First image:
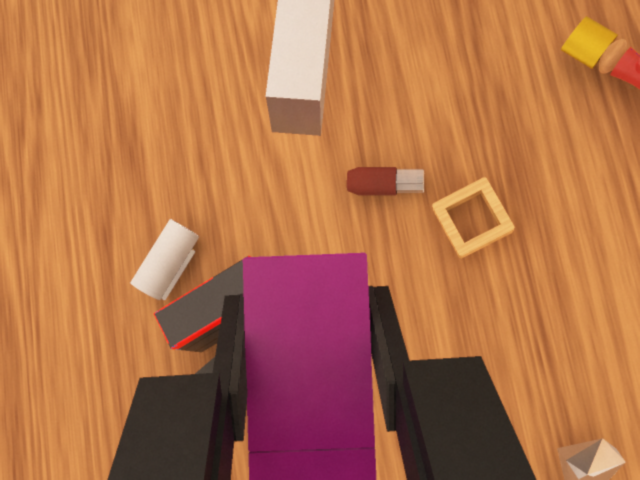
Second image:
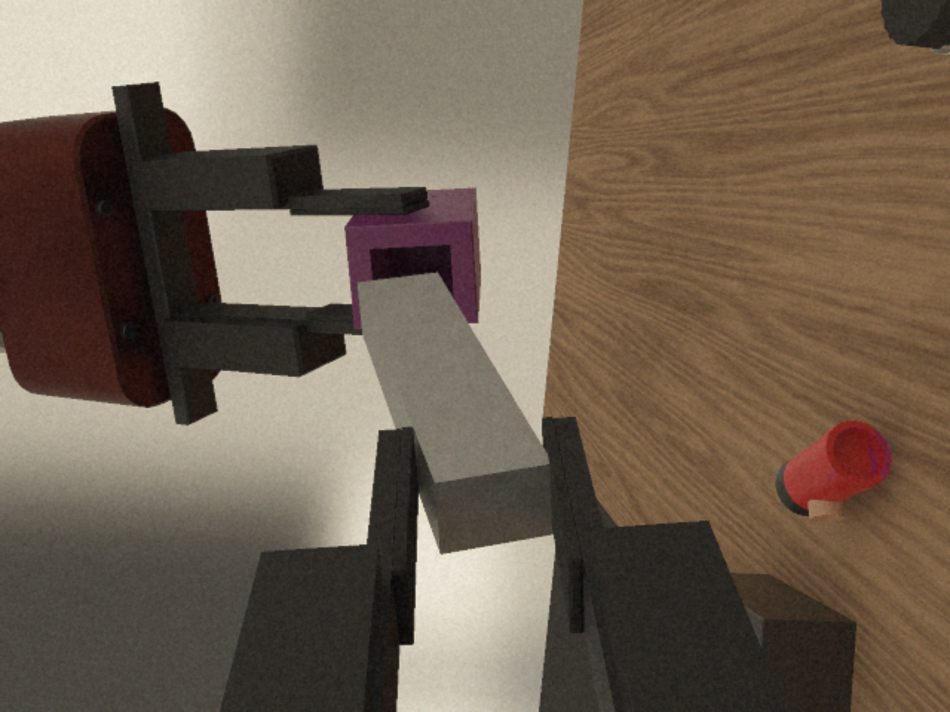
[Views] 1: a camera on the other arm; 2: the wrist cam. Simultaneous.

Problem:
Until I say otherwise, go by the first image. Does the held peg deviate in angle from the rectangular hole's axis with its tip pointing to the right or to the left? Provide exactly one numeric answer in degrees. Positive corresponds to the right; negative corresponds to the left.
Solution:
-8

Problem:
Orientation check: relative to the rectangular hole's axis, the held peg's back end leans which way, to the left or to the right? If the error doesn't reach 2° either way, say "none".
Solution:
Right

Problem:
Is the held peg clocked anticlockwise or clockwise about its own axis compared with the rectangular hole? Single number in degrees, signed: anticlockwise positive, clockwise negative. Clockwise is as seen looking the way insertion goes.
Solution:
0

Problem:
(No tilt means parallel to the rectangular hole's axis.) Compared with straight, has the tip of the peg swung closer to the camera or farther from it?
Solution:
closer

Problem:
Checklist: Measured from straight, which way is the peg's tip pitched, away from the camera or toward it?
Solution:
The tip is pitched 14° toward the camera.

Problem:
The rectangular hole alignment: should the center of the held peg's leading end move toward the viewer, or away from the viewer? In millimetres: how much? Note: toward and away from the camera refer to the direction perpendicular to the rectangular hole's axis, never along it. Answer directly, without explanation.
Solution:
0 mm

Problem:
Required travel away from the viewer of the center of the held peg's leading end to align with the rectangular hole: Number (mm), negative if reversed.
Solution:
0

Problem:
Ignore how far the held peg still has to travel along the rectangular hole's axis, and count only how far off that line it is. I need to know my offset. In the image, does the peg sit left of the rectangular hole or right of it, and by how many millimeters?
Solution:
Left of it, 2 mm
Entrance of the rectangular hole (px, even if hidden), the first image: (307, 258)
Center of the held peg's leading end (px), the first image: (294, 117)
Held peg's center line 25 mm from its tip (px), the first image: (305, 21)
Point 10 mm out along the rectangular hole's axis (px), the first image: (305, 213)
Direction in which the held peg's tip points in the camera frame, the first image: [-0.09, 0.95, -0.31]
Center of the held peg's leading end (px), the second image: (399, 304)
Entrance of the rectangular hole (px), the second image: (412, 276)
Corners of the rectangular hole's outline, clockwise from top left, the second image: (369, 249), (450, 244), (454, 302), (374, 306)
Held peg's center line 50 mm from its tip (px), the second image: (451, 413)
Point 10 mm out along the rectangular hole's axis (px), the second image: (408, 286)
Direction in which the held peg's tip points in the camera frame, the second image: [-0.23, -0.40, 0.89]
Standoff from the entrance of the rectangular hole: 32 mm
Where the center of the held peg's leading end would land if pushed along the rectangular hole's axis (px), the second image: (411, 268)
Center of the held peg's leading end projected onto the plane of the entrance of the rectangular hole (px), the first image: (299, 259)

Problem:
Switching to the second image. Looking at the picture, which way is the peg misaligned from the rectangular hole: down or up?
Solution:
Up

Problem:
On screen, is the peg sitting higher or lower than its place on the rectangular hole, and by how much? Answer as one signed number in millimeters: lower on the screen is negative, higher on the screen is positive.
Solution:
+2 mm

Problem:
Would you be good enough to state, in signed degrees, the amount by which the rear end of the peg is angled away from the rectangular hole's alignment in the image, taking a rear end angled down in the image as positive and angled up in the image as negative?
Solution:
+6°

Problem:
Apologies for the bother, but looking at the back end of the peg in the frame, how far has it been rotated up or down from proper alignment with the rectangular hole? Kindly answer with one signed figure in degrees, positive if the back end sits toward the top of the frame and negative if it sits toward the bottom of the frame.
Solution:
-6°
